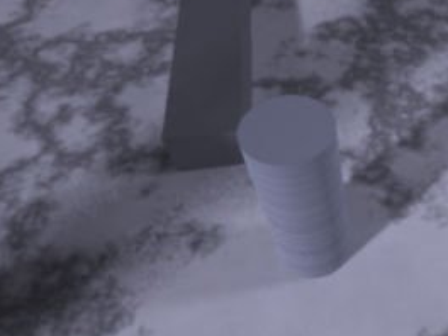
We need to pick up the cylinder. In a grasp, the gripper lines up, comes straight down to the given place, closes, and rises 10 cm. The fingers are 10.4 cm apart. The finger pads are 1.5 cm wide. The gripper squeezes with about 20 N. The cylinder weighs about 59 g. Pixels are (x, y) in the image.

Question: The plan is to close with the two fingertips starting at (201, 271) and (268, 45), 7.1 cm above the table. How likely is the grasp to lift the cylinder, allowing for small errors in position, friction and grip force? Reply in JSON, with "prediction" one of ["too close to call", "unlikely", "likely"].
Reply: {"prediction": "too close to call"}
